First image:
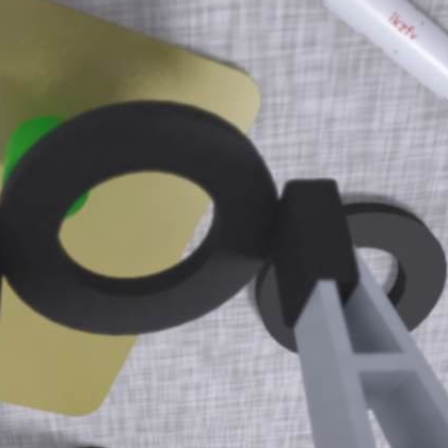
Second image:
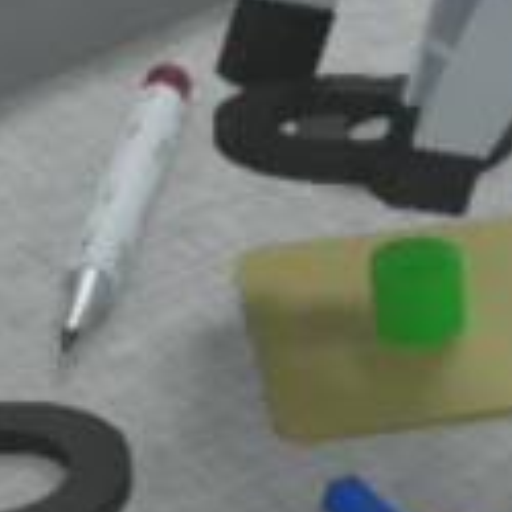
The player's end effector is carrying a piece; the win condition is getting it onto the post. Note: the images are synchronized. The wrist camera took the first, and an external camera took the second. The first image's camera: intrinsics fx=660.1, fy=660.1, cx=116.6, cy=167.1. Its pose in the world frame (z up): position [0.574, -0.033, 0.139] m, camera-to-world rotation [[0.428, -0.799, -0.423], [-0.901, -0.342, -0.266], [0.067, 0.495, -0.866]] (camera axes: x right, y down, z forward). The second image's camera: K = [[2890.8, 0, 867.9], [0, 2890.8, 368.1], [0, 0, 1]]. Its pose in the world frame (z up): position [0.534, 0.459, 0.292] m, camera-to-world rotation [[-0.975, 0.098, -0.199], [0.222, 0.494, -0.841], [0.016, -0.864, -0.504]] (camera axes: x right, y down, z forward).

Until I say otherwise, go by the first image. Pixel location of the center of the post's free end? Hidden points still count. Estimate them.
(46, 186)

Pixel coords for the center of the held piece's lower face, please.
(136, 220)

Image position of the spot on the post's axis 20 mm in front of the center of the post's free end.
(43, 241)

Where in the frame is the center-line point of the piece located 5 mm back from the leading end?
(140, 238)

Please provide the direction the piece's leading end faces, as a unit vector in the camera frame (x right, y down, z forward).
[-0.13, -0.57, 0.81]

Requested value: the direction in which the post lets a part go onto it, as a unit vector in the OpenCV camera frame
[-0.07, -0.50, 0.87]

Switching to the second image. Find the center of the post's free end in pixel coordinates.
(415, 258)

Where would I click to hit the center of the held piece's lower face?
(343, 139)

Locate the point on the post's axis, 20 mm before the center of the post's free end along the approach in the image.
(409, 168)

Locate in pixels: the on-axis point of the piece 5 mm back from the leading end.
(343, 116)

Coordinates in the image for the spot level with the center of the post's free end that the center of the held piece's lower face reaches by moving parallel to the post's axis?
(351, 232)

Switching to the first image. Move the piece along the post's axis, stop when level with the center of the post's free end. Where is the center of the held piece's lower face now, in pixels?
(126, 164)

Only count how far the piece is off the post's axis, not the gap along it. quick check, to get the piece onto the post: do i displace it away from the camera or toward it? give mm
away from the camera, 4.3 mm

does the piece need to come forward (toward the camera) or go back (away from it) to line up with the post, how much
back, 4.3 mm

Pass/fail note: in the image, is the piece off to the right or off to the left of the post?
Off to the right

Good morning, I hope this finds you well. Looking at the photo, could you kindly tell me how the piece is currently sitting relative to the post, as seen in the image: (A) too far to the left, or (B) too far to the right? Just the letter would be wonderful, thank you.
B

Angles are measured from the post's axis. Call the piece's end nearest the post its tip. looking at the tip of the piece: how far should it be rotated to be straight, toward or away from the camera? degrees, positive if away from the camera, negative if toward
+5°

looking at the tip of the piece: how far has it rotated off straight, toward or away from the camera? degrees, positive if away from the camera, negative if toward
-5°

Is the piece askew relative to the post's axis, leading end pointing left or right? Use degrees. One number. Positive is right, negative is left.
-3

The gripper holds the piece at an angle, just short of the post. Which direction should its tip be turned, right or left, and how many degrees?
Right, 3 degrees

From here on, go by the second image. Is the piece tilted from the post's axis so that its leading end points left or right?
left

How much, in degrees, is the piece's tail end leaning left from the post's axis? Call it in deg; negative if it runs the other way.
-3

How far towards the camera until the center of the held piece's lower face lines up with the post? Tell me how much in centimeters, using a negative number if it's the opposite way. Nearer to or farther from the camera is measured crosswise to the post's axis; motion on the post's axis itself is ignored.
+1.31
